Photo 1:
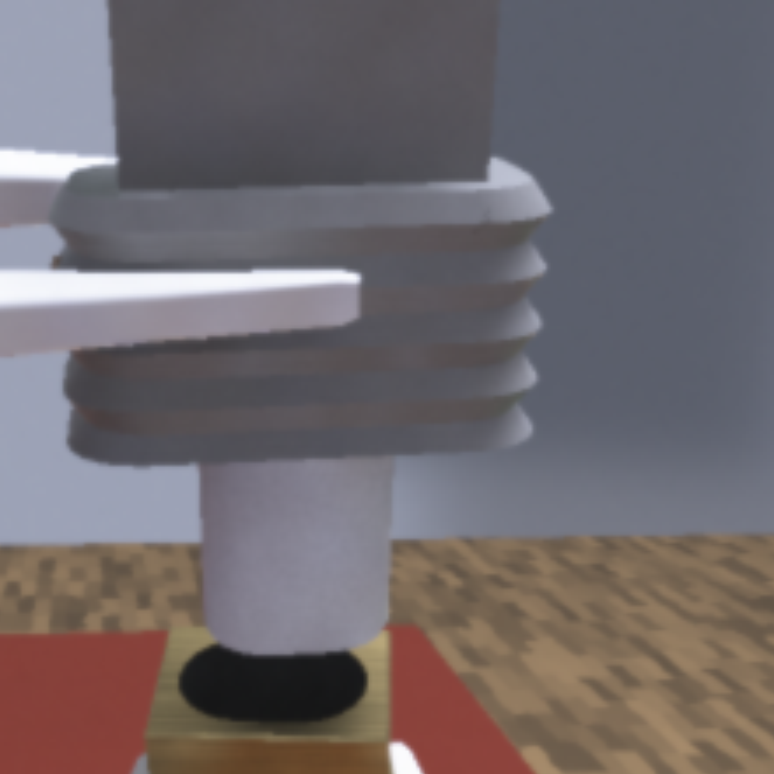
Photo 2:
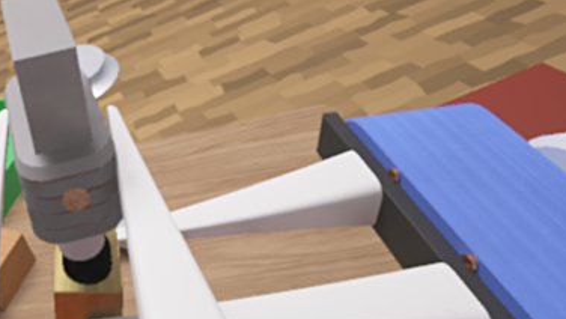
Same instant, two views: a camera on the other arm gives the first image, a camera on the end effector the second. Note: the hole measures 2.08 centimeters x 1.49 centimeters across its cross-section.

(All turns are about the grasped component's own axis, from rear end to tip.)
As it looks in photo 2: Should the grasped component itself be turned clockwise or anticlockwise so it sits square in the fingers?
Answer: clockwise

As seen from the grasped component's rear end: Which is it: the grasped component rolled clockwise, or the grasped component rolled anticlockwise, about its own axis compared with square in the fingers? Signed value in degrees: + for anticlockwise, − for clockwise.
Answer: 9

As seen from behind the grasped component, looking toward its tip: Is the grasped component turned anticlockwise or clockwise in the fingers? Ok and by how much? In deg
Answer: 9° anticlockwise
